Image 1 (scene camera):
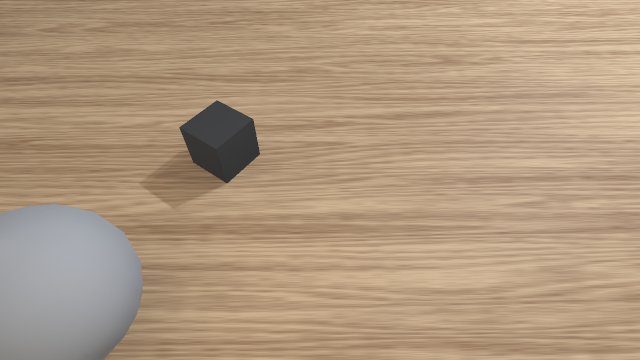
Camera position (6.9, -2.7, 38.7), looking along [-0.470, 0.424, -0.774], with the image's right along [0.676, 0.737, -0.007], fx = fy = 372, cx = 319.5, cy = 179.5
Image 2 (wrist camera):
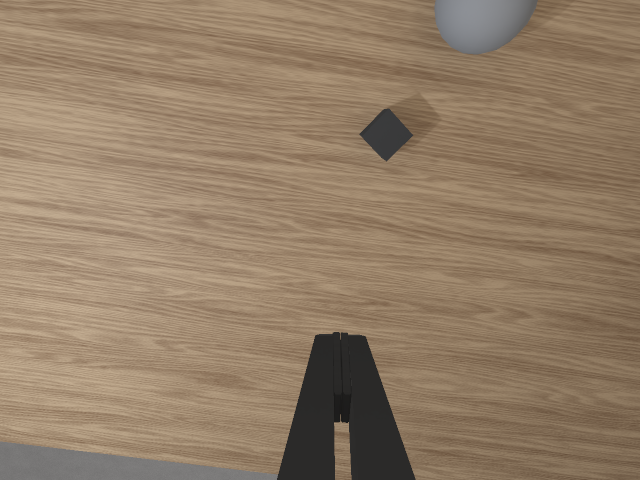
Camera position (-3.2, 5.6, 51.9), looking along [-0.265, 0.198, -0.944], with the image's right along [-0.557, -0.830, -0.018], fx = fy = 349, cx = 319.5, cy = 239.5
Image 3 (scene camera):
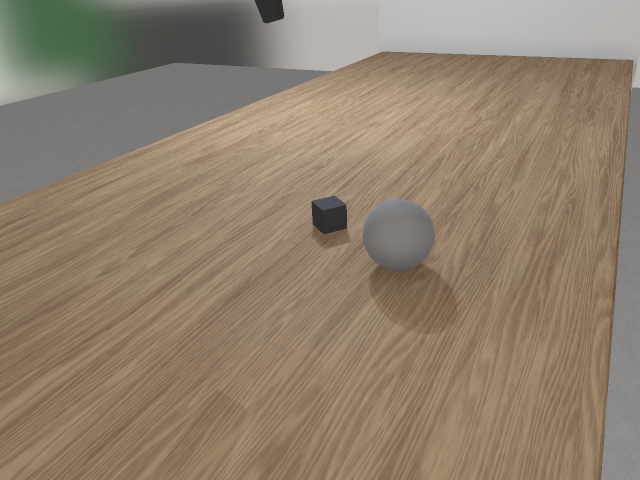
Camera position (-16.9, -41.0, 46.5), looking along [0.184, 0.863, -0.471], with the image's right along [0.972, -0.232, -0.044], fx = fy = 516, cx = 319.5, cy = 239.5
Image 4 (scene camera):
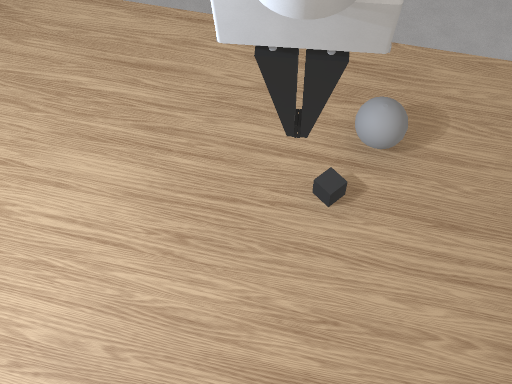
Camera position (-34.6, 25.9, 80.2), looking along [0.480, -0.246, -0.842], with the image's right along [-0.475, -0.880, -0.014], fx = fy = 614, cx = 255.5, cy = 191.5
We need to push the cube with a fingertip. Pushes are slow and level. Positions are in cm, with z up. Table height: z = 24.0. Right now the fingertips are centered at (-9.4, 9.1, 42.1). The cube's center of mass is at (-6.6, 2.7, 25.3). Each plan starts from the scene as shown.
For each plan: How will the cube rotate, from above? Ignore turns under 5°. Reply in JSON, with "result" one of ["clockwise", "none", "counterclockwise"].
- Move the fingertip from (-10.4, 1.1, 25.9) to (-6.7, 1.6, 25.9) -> {"result": "counterclockwise"}
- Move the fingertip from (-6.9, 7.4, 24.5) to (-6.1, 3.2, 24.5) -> {"result": "clockwise"}
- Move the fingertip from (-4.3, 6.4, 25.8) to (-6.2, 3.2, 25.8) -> {"result": "none"}
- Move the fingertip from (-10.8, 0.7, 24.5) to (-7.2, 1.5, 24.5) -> {"result": "counterclockwise"}
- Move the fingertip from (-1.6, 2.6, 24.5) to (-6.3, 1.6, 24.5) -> {"result": "clockwise"}
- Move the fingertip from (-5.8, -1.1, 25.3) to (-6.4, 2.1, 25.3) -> {"result": "none"}
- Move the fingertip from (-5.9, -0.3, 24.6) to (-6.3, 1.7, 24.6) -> {"result": "none"}
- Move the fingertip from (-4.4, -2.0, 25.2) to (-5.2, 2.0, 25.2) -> {"result": "counterclockwise"}
